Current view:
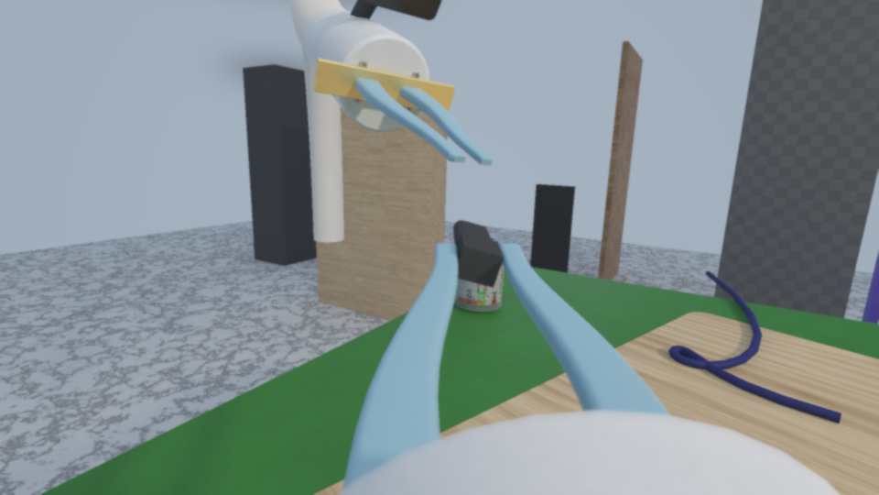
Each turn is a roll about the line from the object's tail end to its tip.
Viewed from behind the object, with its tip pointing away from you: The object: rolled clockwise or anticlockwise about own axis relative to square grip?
clockwise
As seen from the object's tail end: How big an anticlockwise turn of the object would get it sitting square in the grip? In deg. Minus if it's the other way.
+16
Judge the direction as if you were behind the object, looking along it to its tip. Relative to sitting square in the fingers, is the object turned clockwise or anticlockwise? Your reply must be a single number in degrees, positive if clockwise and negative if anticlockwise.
+16
